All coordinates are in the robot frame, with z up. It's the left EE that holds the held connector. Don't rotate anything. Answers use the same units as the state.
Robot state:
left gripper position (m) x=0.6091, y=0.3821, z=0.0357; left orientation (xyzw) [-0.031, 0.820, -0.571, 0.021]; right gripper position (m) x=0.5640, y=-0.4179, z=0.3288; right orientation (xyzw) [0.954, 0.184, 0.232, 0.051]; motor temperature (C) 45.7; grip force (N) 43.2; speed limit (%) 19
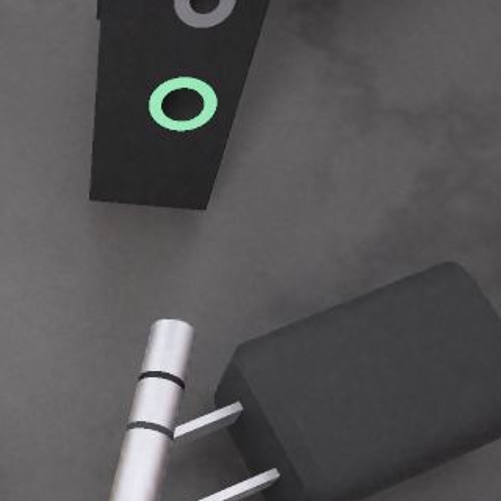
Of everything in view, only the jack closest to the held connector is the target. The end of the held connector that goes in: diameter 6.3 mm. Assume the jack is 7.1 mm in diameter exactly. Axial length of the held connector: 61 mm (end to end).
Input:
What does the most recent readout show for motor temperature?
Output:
45.7 C

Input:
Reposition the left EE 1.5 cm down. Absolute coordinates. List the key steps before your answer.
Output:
Now at x=0.6091, y=0.3821, z=0.0357
Move by x=0.0000, y=0.0000, z=-0.0150
x: 0.6091 + 0.0000 = 0.6091
y: 0.3821 + 0.0000 = 0.3821
z: 0.0357 - 0.0150 = 0.0207
Final answer: x=0.6091, y=0.3821, z=0.0207
